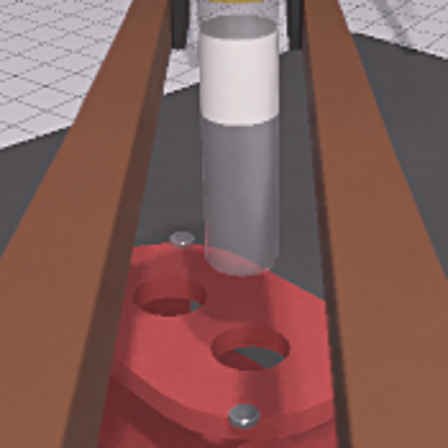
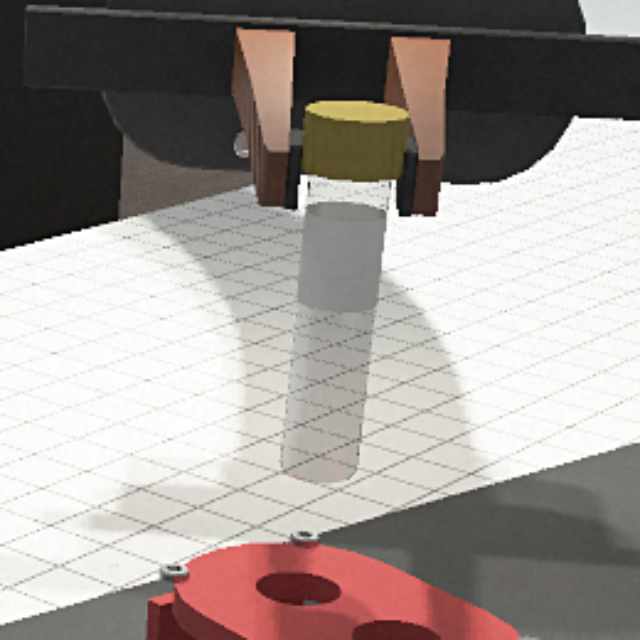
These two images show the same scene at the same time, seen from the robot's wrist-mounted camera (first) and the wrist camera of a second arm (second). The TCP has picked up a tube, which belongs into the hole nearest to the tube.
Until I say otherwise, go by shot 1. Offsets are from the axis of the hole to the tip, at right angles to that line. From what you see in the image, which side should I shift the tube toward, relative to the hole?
The right
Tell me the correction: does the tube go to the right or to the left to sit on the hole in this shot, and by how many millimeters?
To the right, 1.2 millimeters
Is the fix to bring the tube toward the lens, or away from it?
Away from the lens, 1.6 mm.
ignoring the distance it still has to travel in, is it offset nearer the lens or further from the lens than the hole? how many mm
nearer the lens, 1.6 mm
